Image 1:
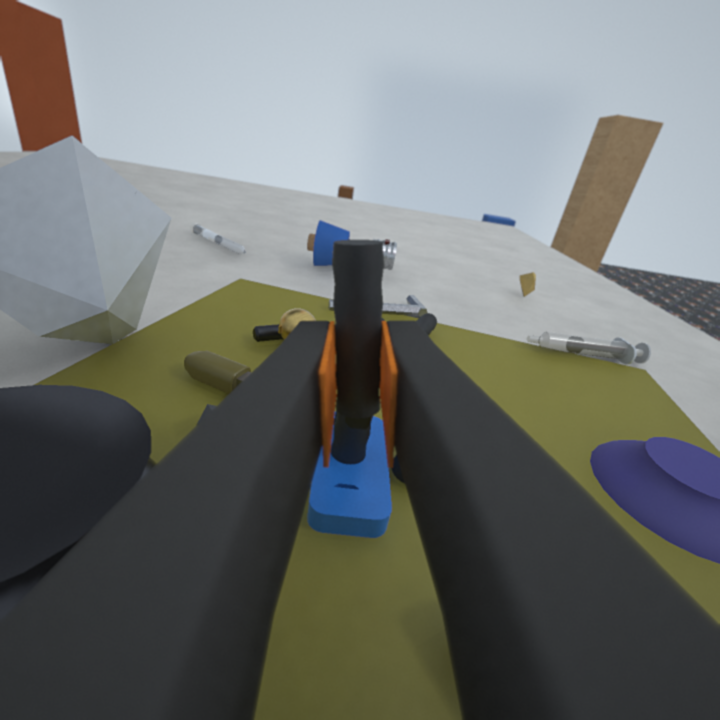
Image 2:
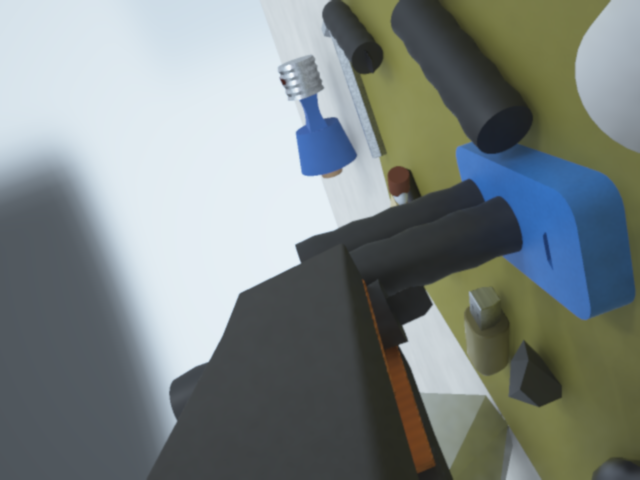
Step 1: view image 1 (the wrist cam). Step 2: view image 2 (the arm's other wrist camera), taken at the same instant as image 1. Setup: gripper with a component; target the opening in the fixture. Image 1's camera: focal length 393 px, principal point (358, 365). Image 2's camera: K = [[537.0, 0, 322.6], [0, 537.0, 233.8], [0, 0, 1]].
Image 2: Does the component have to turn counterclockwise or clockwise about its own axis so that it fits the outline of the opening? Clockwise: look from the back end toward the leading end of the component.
counterclockwise
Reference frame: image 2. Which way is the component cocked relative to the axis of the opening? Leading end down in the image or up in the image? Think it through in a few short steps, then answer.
Leading end at (428, 294)
10 mm back along its center line: (381, 315)
If it were straight, that would be at (379, 312)
The difference has a component of 4.2 px down in the image
At about 5.25 px/mm, that's 4.2 / 5.25 = 0.8 mm
Its back end leans asin(0.8 / 10) = 5° that way, so its leading end points up in the image
So: up
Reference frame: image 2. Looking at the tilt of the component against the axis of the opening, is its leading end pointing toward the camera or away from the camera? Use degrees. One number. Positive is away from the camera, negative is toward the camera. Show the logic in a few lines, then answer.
If it were straight, the component would be seen about 81° from end-on
It's seen about 90° from end-on
Its back end leans 90 - 81 = 9° away from the camera, so its leading end points toward the camera
So: -9
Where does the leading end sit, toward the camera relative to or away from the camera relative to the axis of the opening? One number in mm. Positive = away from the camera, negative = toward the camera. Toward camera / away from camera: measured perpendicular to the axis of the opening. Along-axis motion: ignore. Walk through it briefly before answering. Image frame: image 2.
Image 2: leading end at (428, 294), opening at (547, 250)
Image 1: leading end at (358, 428), opening at (346, 486)
Let g be the gap along the axis, d the offset away from image 2's camera, and s the offset downward in image 2
s ≈ -0.1 mm
In image 2 it looks 22.9 mm out along the axis: 0.93 g + 0.37 d = 22.9
In image 1 it looks 0.2 mm across the axis (right is positive): -0.59 d - 0.8 s = 0.2
Solving: g = 24.7 mm, d = -0.2 mm
So: -0.2
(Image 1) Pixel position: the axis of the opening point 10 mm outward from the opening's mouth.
(350, 463)
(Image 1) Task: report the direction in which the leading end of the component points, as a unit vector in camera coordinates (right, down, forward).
[0.00, 0.92, 0.40]
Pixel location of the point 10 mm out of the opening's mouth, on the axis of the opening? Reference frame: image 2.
(499, 268)
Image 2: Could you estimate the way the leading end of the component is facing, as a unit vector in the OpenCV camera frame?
[0.89, -0.44, -0.12]
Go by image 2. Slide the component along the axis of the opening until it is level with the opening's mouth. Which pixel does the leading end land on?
(547, 249)
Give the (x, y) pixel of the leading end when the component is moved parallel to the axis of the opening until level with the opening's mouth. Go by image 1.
(347, 486)
